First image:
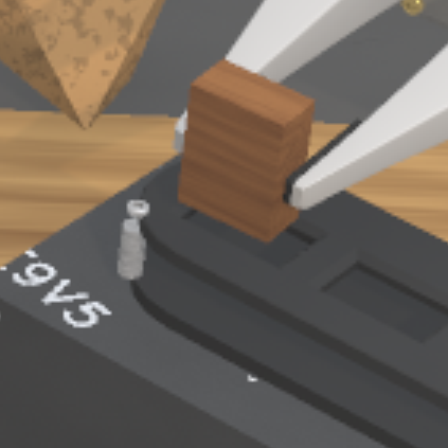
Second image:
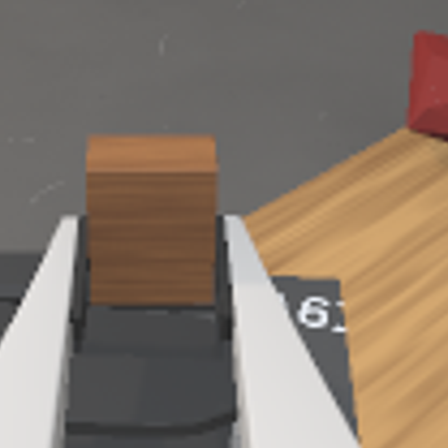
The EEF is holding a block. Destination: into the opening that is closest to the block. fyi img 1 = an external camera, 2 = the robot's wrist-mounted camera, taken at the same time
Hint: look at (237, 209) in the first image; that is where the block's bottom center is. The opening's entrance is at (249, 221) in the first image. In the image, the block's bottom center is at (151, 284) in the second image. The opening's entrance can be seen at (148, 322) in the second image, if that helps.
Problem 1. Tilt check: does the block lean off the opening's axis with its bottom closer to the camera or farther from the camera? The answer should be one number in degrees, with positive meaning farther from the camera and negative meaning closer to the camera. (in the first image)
2
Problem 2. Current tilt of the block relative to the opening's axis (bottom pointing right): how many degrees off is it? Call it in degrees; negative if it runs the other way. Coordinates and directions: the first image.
1
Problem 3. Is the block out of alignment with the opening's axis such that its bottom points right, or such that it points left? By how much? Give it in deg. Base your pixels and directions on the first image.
1° right
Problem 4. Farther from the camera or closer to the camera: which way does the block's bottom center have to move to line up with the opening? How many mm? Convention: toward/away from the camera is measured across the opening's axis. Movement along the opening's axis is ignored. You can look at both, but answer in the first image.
3.7 mm farther
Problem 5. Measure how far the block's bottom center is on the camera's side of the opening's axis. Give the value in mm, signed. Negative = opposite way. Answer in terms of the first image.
3.7
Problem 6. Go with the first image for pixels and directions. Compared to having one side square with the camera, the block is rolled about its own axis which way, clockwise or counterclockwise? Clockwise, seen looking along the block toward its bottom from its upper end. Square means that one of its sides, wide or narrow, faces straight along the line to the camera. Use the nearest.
clockwise
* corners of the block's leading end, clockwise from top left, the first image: (177, 200), (208, 175), (298, 217), (267, 244)
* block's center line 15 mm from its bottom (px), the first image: (245, 146)
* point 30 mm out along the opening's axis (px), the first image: (269, 93)
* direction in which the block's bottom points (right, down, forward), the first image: [-0.10, 0.77, 0.63]
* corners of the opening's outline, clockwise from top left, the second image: (86, 294), (215, 298), (214, 352), (78, 347)
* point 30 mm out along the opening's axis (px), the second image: (148, 186)
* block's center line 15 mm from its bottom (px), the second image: (151, 216)
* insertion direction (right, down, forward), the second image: [0.02, 0.82, 0.57]
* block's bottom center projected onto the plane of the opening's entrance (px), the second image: (151, 305)
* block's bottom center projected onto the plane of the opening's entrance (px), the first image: (234, 230)
